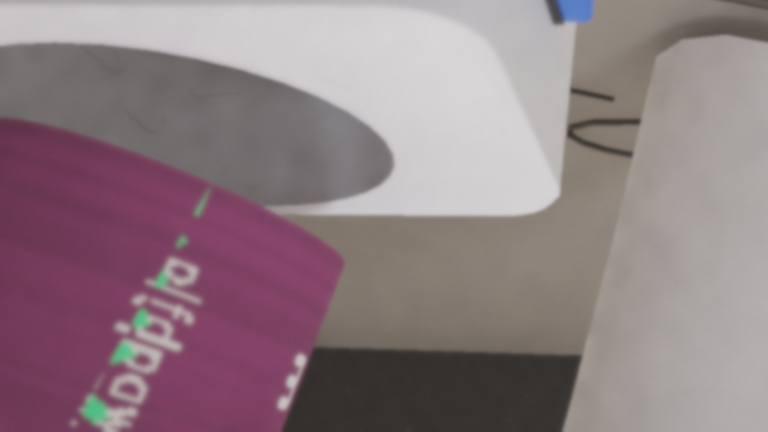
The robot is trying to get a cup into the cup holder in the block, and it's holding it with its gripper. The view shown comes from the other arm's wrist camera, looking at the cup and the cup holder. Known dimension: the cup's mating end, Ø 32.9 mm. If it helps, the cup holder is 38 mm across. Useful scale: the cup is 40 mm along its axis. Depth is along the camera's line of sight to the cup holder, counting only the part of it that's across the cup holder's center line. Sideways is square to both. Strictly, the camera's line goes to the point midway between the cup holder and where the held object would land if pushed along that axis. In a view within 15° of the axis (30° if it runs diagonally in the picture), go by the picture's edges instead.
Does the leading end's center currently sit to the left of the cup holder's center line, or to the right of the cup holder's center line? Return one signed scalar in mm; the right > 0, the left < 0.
1.1
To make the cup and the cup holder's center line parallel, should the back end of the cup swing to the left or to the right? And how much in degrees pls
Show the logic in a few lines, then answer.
Leading end at (177, 201)
10 mm back along its center line: (115, 304)
If it were straight, that would be at (144, 308)
The difference has a component of 29.4 px to the left
At about 12.7 px/mm, that's 29.4 / 12.7 = 2.3 mm
Its back end leans asin(2.3 / 10) = 13° that way, so its leading end points to the right
Final answer: right, 13°
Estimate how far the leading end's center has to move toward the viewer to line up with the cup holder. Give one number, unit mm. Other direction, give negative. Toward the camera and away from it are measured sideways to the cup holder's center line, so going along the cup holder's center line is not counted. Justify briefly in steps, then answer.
Leading end at (177, 201), cup holder at (182, 139)
Gap along the axis ≈ 4.5 mm
Pushed straight in, it lands at (190, 157)
Its miss has a component of 16.0 px away from the viewer
Scale that way ≈ 3.52 px/mm
Offset = 16.0 / 3.52 = 4.5 mm
Final answer: 4.5
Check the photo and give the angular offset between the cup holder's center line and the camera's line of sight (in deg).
71°
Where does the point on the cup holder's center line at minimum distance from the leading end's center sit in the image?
(167, 185)
